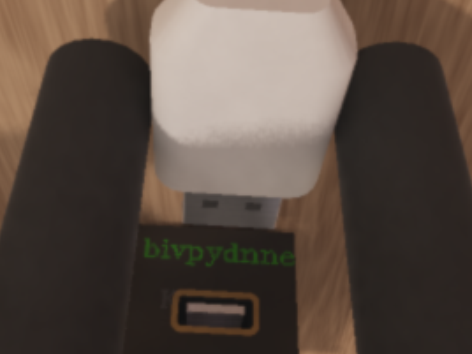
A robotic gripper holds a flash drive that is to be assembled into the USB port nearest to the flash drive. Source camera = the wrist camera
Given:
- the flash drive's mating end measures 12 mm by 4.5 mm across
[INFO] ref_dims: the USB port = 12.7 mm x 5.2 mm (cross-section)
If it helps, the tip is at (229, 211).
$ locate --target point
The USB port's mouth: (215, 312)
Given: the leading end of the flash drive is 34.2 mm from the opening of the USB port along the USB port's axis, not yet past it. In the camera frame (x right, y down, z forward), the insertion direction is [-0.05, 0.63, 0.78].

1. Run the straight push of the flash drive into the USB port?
Yes. It's lined up and straight, so push it straight in.
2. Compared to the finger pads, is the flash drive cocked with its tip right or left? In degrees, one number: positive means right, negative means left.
-4
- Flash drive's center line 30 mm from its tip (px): (250, 61)
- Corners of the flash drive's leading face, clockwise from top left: (184, 193), (274, 198), (275, 229), (181, 224)
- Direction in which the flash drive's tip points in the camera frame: [-0.06, 0.62, 0.78]
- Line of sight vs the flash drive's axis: 29°
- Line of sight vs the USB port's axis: 21°
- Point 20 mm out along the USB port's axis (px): (222, 260)
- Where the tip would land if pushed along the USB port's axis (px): (215, 309)
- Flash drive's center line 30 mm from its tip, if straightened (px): (249, 60)
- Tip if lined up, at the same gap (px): (228, 213)
